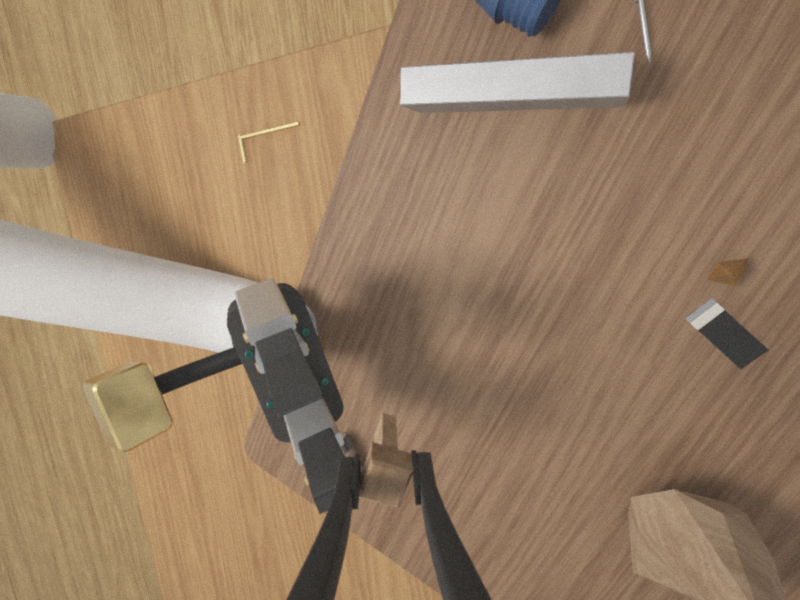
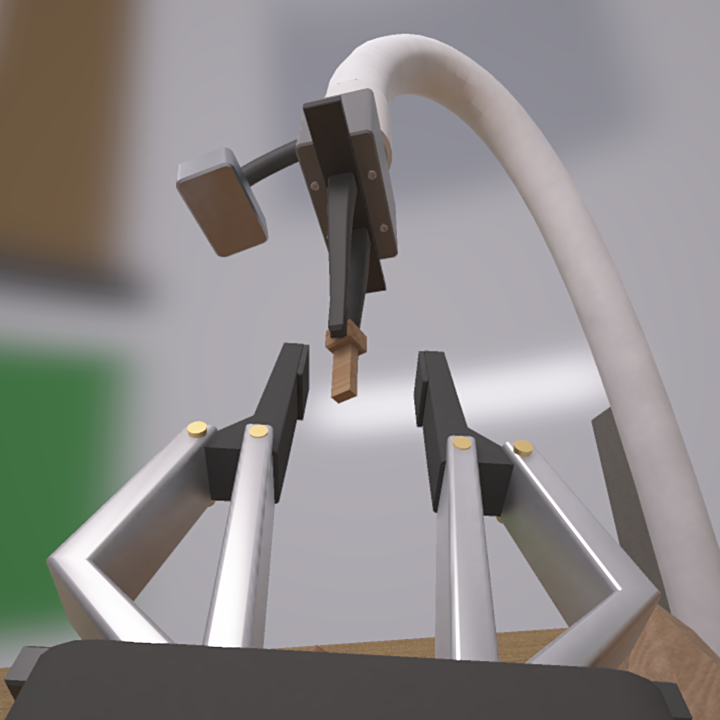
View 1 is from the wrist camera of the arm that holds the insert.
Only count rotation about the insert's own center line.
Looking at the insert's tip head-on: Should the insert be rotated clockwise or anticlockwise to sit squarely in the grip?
Clockwise

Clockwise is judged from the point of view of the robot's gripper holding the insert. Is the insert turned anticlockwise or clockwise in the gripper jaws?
Clockwise

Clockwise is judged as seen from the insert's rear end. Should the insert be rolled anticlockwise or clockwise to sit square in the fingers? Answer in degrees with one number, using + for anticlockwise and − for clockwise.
+22

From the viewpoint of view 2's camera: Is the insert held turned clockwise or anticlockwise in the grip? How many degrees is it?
Anticlockwise, 22°

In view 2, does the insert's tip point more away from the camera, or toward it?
Toward
